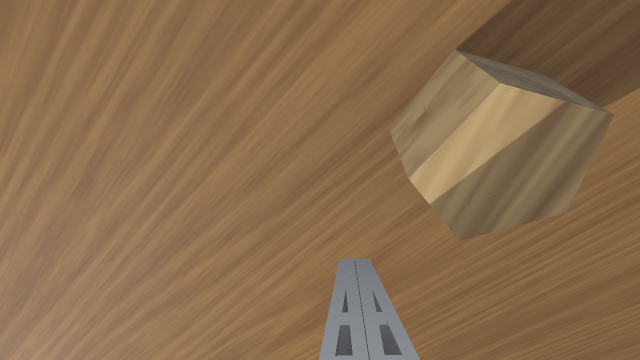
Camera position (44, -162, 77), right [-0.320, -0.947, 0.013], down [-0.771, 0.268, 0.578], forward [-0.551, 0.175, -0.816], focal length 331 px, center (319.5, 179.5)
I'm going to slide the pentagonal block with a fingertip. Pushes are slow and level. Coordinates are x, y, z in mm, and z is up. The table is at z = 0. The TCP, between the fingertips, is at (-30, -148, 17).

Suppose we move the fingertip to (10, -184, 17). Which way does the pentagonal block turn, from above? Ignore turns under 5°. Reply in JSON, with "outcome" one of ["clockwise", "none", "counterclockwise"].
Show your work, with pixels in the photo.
The push goes from (353, 275) to (479, 108).
In the photo, it goes mostly up.
The center of mass is at (483, 145). Projected to the push's height, it's at (494, 158).
The push's line passes left of the center of mass.
Pushing up, left of the center of mass, turns it clockwise.
Answer: {"outcome": "clockwise"}
